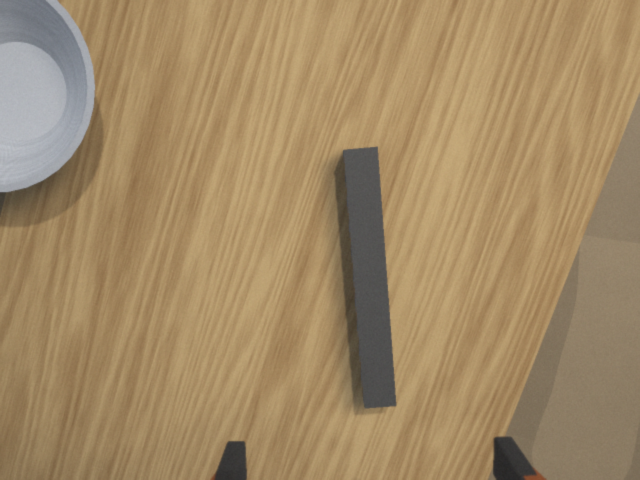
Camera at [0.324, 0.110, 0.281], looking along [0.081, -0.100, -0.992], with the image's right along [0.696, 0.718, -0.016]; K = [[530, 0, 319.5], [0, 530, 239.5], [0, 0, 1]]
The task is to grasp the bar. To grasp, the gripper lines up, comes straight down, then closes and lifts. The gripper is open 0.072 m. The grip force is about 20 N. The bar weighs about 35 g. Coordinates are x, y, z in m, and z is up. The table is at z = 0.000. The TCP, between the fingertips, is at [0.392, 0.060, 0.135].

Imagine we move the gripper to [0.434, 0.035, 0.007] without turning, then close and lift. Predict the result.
The fingers miss it, and close on air.

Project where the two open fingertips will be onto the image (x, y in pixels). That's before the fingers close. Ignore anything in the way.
[304, 416] and [436, 414]
